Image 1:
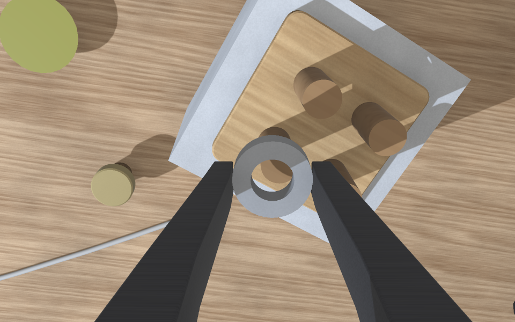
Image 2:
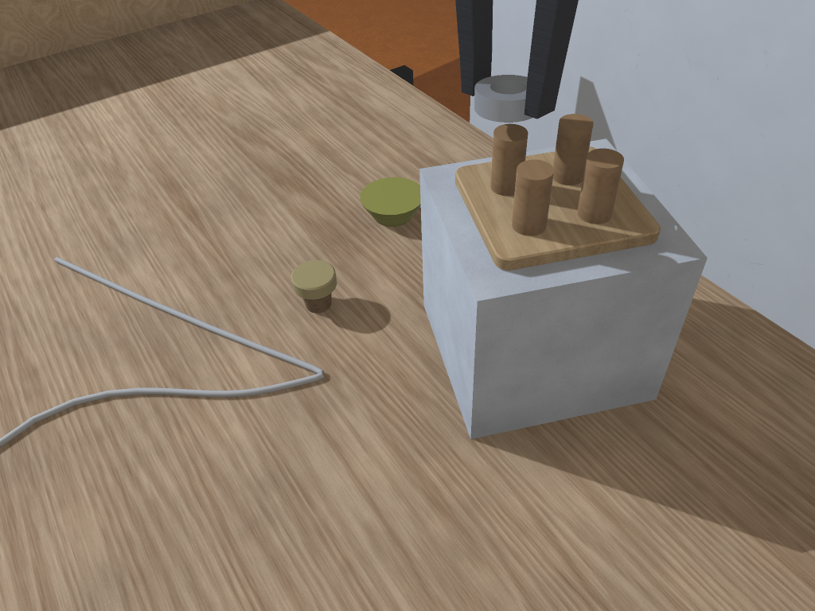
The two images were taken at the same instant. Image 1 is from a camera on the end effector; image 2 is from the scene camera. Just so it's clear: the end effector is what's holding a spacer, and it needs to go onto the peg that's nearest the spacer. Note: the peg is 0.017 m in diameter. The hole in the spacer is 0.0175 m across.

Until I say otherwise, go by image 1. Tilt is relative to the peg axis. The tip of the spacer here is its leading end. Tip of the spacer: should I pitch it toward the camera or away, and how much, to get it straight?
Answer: Toward, 5°

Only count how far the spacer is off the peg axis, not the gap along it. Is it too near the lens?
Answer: Yes

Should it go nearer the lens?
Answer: No

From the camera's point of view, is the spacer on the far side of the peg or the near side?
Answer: The near side

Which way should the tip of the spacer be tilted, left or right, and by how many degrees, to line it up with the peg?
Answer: Left, 3 degrees

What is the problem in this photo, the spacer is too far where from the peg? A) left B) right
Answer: A
